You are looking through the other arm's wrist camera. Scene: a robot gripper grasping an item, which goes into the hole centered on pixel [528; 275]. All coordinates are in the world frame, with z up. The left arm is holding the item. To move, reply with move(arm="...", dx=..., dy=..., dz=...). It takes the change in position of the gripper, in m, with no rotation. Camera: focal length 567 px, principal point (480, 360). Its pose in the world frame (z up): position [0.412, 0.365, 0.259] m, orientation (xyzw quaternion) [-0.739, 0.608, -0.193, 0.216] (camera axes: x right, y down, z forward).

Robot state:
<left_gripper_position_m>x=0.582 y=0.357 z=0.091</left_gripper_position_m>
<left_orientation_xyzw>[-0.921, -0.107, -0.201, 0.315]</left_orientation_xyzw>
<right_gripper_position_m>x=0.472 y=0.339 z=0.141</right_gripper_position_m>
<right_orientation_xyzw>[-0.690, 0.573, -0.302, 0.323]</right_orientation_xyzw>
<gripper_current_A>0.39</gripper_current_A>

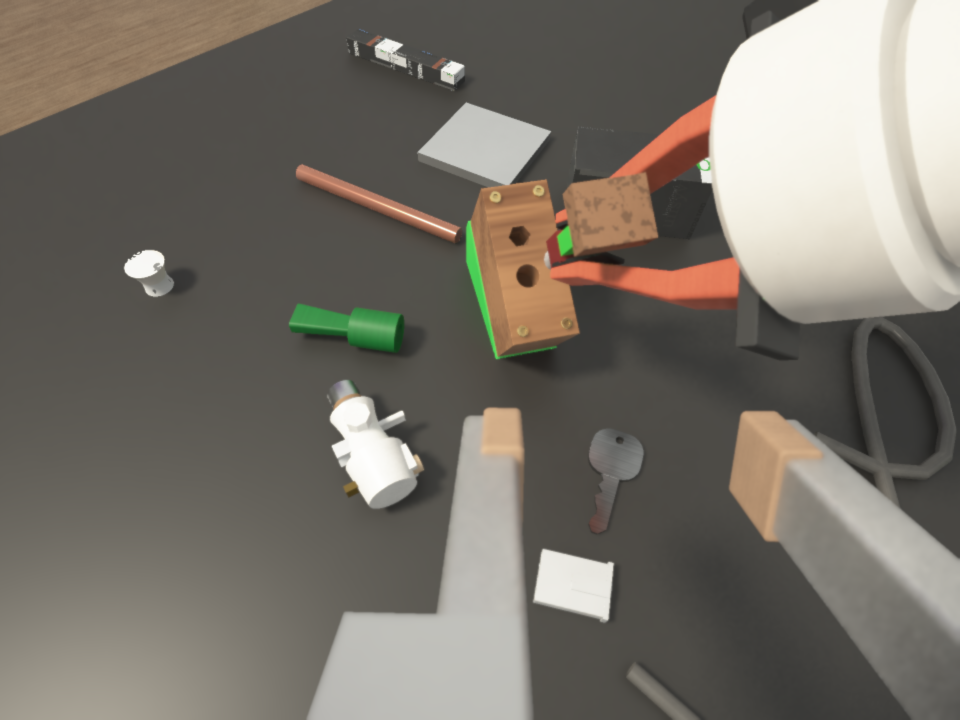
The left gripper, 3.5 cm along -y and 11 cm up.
move(arm="left", dx=0.000, dy=-0.035, dz=0.110)

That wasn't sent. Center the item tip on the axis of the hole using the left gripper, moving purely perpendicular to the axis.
move(arm="left", dx=-0.007, dy=0.009, dz=-0.002)
